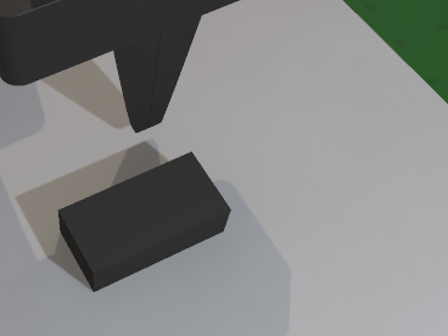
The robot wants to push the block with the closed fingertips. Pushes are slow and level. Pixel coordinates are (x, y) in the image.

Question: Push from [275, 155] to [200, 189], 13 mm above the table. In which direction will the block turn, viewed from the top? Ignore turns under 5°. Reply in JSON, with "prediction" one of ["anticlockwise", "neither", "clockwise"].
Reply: {"prediction": "neither"}
